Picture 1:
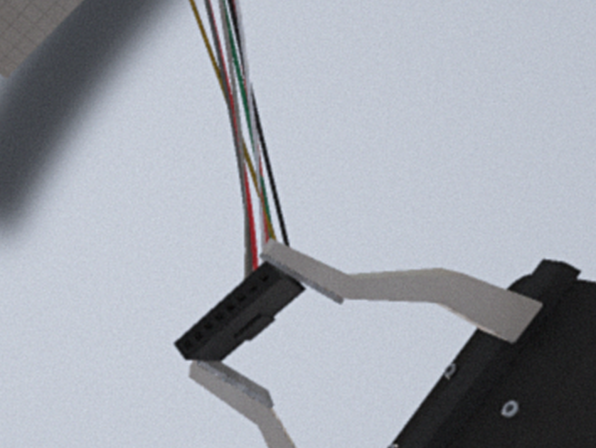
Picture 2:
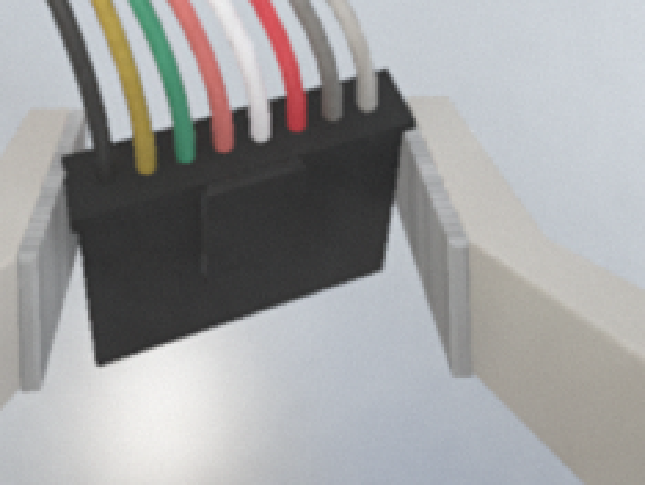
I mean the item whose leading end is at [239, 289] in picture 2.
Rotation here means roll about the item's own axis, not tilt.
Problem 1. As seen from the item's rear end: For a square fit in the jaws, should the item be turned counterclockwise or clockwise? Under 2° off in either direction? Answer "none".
Clockwise
